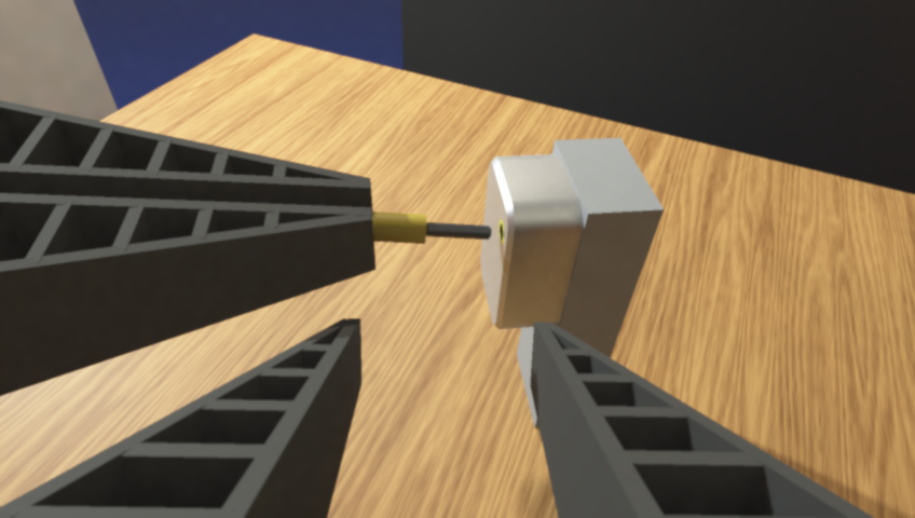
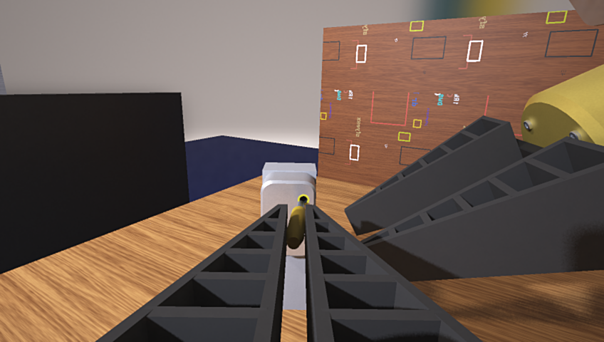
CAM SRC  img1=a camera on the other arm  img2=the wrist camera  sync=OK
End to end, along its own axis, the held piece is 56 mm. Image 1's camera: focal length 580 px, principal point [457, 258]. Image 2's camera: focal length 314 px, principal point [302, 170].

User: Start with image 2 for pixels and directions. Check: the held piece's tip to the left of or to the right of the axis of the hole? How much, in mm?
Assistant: left, 1.5 mm
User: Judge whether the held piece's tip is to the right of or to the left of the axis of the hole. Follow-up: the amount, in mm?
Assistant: left, 1.5 mm
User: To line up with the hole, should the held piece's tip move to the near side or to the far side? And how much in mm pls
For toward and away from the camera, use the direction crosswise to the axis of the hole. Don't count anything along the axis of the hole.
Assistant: near side, 1.2 mm
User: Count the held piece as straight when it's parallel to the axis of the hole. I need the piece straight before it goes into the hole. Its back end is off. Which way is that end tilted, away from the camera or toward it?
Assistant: Toward the camera.
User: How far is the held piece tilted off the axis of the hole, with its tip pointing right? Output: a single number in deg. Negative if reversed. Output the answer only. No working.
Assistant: 3.3
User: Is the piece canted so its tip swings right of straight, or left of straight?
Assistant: Right
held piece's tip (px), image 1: [490, 232]
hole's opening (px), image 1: [501, 232]
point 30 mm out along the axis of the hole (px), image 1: [391, 238]
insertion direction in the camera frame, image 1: [0.99, -0.06, 0.12]
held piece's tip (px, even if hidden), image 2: [301, 203]
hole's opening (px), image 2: [303, 199]
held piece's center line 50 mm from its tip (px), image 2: [294, 237]
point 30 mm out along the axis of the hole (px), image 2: [304, 221]
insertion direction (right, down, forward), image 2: [-0.01, -0.27, 0.96]
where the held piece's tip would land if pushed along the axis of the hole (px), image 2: [301, 201]
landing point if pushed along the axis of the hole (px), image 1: [500, 232]
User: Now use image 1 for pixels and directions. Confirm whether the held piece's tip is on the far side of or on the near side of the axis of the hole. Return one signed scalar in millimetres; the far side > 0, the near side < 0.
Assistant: 1.9
